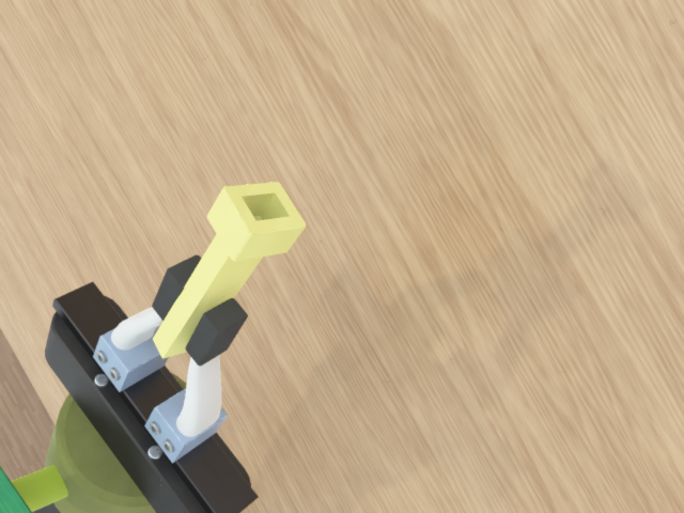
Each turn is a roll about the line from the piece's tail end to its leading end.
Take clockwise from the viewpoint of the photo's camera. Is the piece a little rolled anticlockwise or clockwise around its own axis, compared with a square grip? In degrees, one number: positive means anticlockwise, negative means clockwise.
-12
